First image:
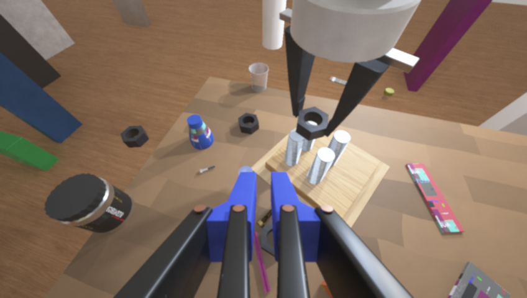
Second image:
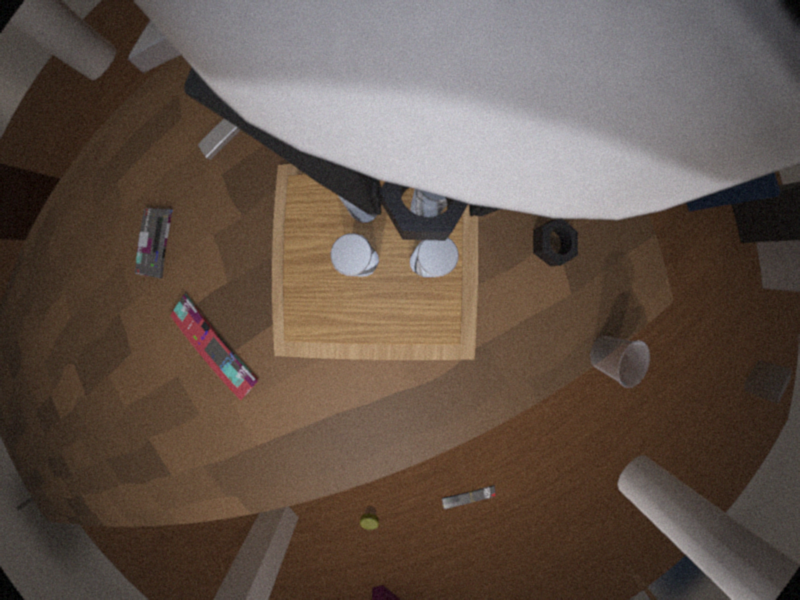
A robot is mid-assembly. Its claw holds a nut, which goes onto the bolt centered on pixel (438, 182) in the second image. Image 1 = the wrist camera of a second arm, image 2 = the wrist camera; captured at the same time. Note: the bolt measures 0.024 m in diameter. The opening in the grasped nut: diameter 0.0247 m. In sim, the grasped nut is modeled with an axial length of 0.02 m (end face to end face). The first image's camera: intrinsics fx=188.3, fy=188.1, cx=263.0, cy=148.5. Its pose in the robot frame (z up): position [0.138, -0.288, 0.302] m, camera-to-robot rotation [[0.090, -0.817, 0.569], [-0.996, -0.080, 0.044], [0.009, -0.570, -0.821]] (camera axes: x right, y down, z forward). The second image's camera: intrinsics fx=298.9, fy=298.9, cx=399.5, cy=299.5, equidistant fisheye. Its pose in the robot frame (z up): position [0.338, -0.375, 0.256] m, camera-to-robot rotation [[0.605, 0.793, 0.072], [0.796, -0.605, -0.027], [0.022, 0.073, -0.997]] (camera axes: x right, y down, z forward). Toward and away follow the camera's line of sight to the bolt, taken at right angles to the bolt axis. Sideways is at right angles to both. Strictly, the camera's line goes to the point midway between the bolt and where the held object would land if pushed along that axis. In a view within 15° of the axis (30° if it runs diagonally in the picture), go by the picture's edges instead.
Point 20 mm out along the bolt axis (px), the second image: (444, 169)
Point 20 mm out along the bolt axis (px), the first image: (299, 125)
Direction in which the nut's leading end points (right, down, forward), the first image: [0.02, 0.51, 0.86]
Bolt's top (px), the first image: (297, 134)
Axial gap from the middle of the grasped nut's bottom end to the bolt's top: 8.2 mm

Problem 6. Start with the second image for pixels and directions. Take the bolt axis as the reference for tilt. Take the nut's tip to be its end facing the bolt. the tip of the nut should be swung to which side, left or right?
left

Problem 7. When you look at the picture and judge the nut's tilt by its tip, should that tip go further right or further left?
The tip should go further left.

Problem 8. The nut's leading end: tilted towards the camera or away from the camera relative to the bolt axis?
Towards

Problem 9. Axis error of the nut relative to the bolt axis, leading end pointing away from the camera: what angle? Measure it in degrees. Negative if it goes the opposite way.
-3
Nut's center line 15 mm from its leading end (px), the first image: (312, 121)
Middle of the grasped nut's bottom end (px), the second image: (424, 205)
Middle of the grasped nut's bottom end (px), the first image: (310, 128)
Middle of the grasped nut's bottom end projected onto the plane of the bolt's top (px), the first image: (309, 131)
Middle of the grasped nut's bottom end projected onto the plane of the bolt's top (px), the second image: (422, 208)

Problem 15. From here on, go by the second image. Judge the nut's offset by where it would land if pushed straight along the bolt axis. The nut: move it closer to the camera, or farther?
Farther

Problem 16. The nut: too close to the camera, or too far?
Too close
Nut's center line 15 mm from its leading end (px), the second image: (426, 195)
